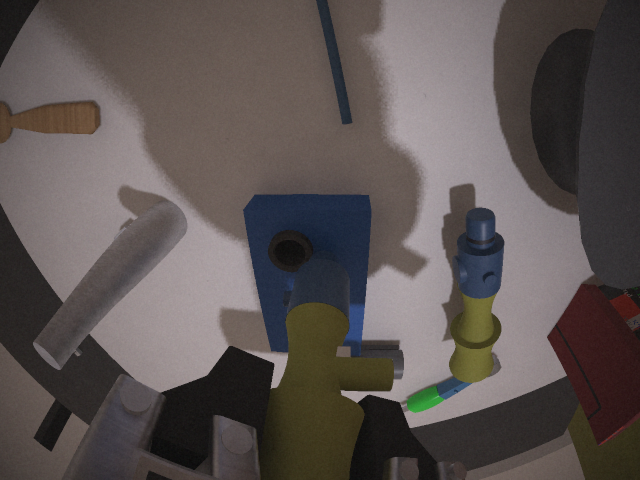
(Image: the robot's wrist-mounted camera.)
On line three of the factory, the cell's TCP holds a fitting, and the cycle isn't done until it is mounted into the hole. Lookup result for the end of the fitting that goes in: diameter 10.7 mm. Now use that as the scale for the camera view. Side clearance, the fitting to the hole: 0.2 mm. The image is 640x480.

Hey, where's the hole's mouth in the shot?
[289, 254]
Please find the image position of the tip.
[324, 262]
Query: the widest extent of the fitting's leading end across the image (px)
27
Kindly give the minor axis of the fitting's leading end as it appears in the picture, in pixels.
22
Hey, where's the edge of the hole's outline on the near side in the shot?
[292, 241]
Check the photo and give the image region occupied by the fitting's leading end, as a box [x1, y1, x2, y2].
[311, 250, 338, 272]
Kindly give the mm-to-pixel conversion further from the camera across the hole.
2.3
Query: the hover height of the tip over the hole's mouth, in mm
0
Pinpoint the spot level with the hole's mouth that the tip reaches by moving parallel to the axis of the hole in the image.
[324, 261]
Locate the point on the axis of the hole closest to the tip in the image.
[289, 254]
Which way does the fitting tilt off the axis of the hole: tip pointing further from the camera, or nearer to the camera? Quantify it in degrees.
0.1 deg nearer
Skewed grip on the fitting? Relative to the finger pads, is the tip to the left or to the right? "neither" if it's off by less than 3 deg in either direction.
neither
